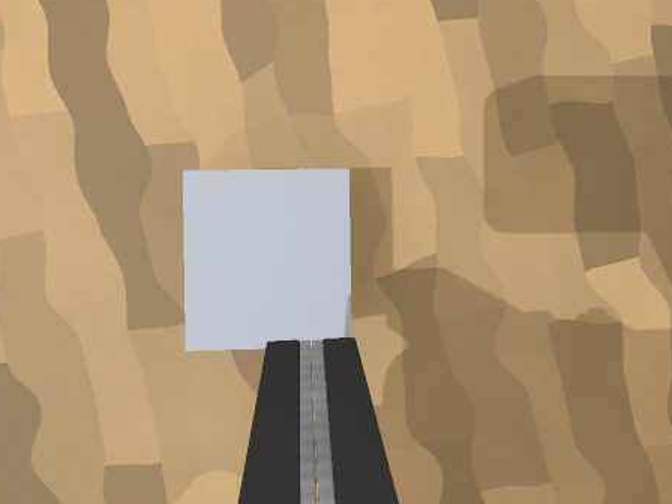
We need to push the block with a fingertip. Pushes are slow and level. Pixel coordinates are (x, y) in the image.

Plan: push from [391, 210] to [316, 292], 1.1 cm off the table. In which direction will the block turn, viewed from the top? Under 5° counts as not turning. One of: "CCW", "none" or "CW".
CW
